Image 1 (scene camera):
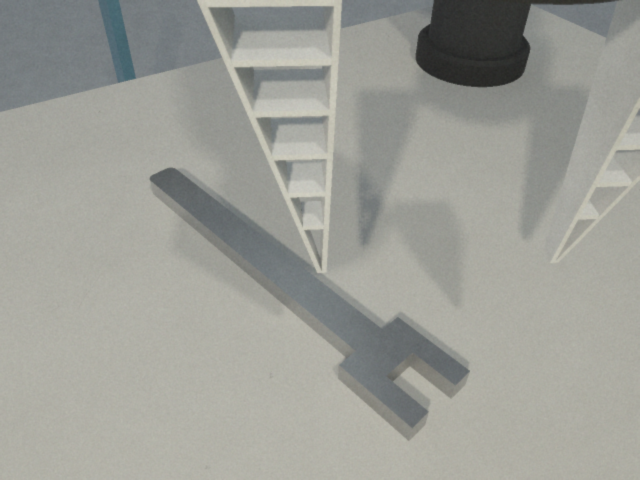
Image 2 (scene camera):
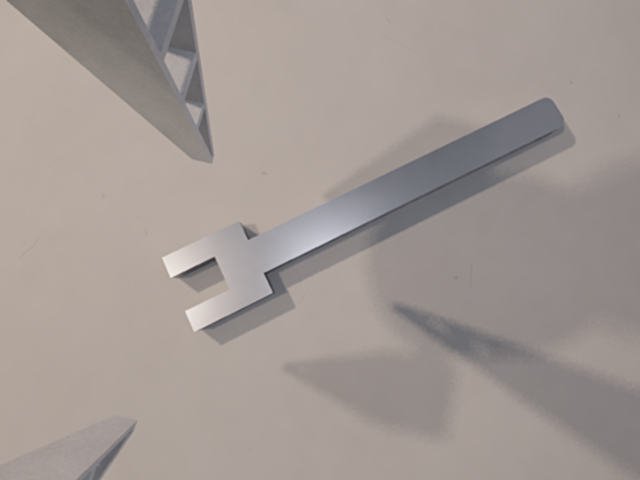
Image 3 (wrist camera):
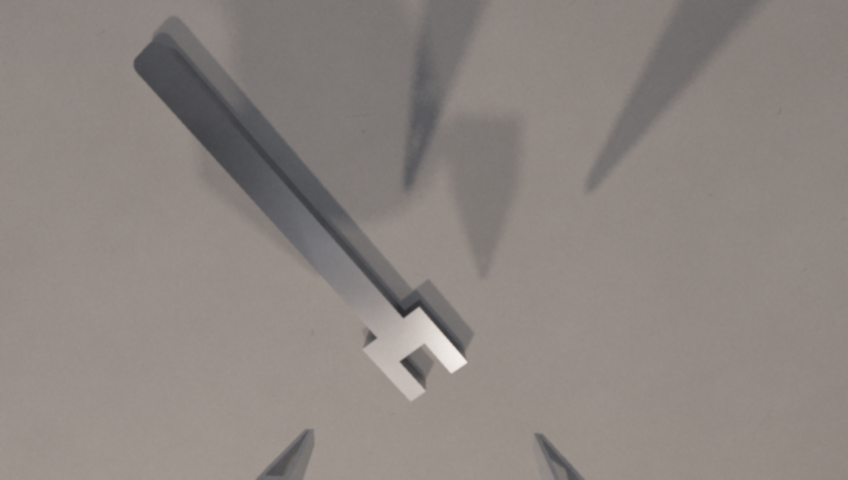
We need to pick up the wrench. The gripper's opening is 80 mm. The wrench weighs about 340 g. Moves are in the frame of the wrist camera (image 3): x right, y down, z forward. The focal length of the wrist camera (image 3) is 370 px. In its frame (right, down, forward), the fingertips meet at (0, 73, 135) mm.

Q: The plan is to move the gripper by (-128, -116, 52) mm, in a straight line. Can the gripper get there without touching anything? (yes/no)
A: no

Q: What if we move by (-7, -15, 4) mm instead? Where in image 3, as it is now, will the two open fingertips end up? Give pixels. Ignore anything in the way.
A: (299, 390) and (512, 394)

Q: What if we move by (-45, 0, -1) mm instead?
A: (188, 438) and (408, 443)
